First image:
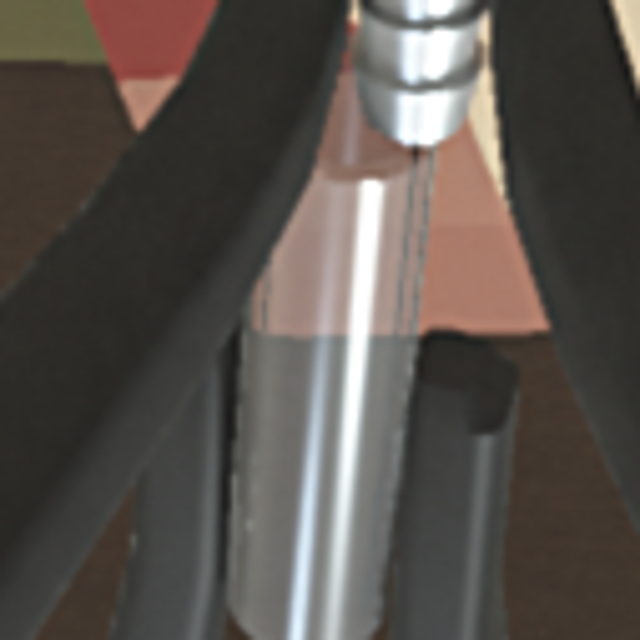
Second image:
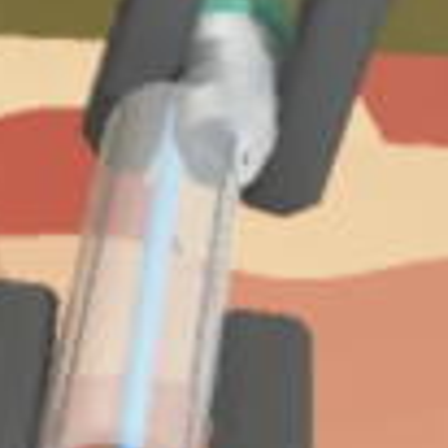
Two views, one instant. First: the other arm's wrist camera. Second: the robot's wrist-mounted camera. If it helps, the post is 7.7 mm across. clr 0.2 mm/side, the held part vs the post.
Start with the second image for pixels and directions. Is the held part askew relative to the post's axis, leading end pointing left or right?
Right

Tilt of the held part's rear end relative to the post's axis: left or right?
Left

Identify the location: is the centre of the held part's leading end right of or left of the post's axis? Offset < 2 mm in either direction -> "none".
Left

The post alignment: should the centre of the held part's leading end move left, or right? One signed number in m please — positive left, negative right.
-0.0034

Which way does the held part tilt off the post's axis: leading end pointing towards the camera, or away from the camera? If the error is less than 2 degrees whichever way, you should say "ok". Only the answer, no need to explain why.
Towards

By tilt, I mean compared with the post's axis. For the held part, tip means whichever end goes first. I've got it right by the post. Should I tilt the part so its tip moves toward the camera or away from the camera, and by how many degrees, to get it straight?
Tip away from the camera, 5°

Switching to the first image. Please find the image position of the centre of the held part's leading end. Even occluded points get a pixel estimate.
(349, 112)

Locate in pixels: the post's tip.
(413, 107)

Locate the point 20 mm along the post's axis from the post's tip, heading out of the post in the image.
(393, 378)

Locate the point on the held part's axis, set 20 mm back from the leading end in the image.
(327, 359)

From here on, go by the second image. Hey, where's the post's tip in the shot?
(221, 153)

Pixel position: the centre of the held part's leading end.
(175, 141)

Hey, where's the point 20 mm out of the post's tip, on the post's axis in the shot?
(212, 292)

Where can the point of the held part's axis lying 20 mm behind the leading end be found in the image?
(147, 299)

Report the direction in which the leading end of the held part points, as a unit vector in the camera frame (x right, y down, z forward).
[0.15, -0.42, 0.90]

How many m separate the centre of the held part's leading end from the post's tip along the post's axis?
0.0006 m

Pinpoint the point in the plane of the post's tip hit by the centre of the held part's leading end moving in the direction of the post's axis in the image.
(175, 137)

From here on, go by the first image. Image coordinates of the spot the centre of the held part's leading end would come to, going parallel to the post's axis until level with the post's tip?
(350, 104)
